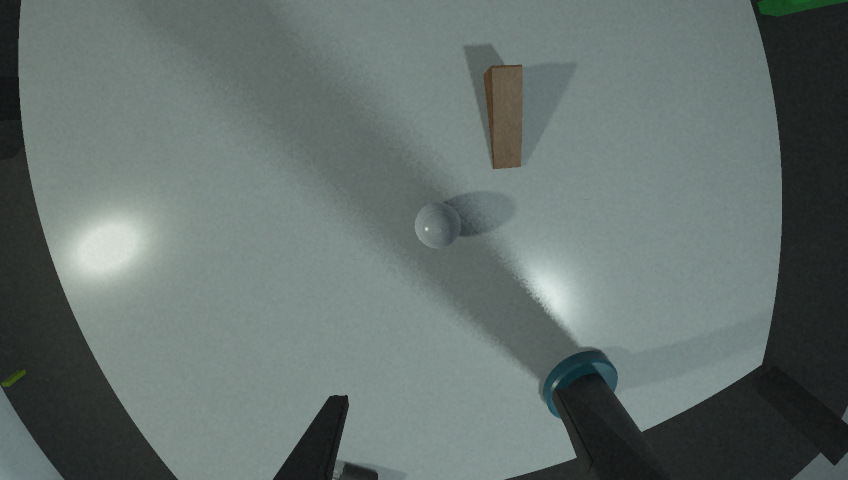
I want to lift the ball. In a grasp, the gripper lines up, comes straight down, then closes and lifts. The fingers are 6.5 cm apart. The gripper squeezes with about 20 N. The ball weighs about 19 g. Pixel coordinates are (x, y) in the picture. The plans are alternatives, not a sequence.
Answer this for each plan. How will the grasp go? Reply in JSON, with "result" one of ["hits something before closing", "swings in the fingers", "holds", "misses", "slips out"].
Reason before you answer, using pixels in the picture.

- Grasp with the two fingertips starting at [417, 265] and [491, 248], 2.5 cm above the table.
Way in: clear.
Between the pads: nothing. They close 0.8 cm to the side of it.
Answer: {"result": "misses"}

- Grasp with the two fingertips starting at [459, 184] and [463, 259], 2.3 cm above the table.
Way in: clear.
The fingers overlap it by 0.5 cm from their tips.
They meet a corner or a slope.
That's too steep for friction to hold.
Answer: {"result": "slips out"}

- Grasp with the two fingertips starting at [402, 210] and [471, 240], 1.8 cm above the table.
Way in: clear.
The fingers overlap it by 2.1 cm from their tips.
Width at the pads: 3.8 cm
Once gripped, the pads press on it head-on.
Weight: about 19 g
Center of mass: [437, 225], 0.1 cm horizontally from the middle of where it's gripped
The pads can hold that.
Answer: {"result": "holds"}

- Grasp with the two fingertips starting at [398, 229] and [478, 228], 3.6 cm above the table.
Way in: clear.
The fingers overlap it by 0.3 cm from their tips.
They meet a corner or a slope.
That's too steep for friction to hold.
Answer: {"result": "slips out"}

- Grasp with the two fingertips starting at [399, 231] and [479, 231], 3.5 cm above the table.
Way in: clear.
The fingers overlap it by 0.4 cm from their tips.
They meet a corner or a slope.
That's too steep for friction to hold.
Answer: {"result": "slips out"}

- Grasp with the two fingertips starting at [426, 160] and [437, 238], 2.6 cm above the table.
Way in: a finger hits the ball at [439, 241].
Answer: {"result": "hits something before closing"}
